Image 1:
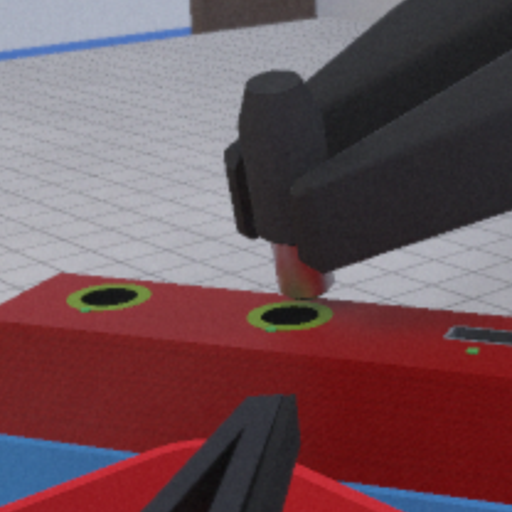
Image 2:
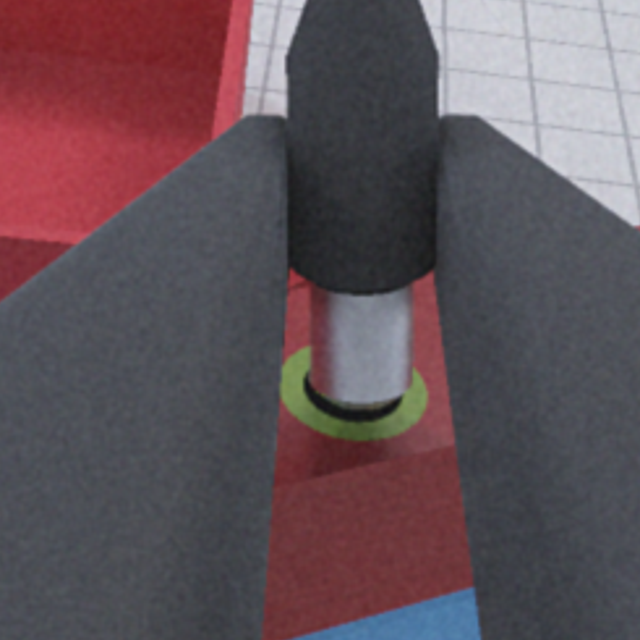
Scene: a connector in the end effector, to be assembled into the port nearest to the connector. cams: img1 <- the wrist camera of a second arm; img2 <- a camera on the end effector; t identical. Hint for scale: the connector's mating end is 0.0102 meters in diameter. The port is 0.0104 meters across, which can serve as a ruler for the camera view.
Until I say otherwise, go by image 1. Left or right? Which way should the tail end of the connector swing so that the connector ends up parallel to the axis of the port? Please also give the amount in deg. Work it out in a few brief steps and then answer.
Bottom at (307, 289)
30 mm back along its center line: (283, 141)
If it were straight, that would be at (301, 126)
The difference has a component of 18.4 px left
At about 5.86 px/mm, that's 18.4 / 5.86 = 3.1 mm
Its tail end leans asin(3.1 / 30) = 6° that way, so its bottom points right
=> 6° right

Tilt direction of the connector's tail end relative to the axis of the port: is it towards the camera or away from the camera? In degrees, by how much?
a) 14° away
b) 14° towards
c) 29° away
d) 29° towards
b

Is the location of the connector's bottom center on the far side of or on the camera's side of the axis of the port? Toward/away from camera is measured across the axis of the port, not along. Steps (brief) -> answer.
Image 1: bottom at (307, 289), port at (290, 315)
Image 2: bottom at (361, 392), port at (352, 388)
Let g be the gap along the axis, d the offset away from image 1's camera, and s the offset to the right in image 1
s ≈ 3.3 mm
In image 1 it looks 4.5 mm out along the axis: 0.94 g + 0.33 d = 4.5
In image 2 it looks 0.9 mm across the axis (right is positive): 0.83 d - 0.56 s = 0.9
Solving: g = 3.6 mm, d = 3.3 mm
=> far side
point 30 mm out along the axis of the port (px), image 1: (282, 151)
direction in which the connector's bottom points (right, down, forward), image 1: [0.08, 0.87, 0.49]
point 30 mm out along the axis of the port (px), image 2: (392, 139)
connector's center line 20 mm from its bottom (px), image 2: (362, 201)
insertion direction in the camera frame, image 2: [-0.12, 0.86, 0.50]
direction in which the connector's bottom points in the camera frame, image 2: [0.00, 0.96, 0.29]
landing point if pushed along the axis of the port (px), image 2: (356, 420)
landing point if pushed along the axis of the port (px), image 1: (308, 308)
